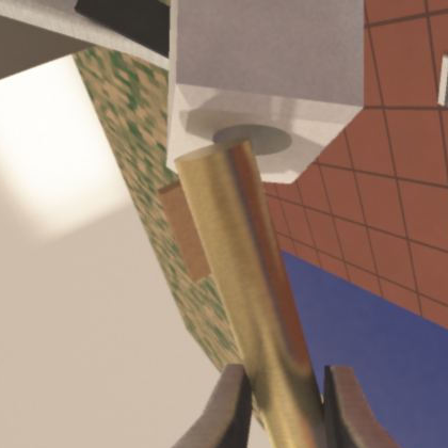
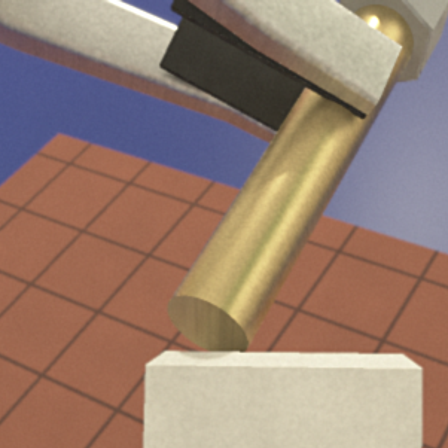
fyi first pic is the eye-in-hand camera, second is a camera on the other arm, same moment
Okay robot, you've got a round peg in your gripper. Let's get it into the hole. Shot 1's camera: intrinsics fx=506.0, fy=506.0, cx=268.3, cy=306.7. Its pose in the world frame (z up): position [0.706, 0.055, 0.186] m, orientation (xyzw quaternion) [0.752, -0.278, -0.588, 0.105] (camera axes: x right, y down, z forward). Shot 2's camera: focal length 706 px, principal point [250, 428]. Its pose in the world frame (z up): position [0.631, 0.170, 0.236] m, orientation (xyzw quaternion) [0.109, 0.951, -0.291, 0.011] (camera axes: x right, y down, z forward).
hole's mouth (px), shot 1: [252, 141]
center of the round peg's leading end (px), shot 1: [211, 149]
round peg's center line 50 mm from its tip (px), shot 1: [283, 383]
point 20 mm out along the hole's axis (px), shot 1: [251, 246]
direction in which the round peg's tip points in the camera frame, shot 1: [-0.26, -0.87, -0.42]
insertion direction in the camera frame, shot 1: [0.01, -1.00, 0.06]
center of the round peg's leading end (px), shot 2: [207, 327]
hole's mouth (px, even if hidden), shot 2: [246, 364]
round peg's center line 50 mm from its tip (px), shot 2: [333, 116]
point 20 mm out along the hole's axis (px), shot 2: [248, 242]
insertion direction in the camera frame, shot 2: [-0.02, 1.00, -0.04]
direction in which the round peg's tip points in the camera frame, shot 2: [-0.43, 0.81, -0.39]
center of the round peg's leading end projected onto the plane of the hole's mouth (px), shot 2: [206, 356]
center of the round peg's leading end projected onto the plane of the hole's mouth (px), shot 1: [212, 124]
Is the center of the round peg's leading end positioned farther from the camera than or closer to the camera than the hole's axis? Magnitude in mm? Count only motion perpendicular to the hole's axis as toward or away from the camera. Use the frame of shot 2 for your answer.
closer, 7.8 mm
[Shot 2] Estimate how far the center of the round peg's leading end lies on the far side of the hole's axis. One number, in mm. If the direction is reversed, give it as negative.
-7.8
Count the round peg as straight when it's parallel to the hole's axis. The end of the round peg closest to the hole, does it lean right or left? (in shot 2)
It leans left.
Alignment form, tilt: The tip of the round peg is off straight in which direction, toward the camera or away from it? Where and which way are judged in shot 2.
The tip is off straight by 22° toward the camera.
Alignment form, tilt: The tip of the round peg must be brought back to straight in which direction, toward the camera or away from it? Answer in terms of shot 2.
The tip must be brought back 22° away from the camera.
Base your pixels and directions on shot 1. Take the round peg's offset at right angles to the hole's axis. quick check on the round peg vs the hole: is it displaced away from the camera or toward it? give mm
toward the camera, 6.8 mm
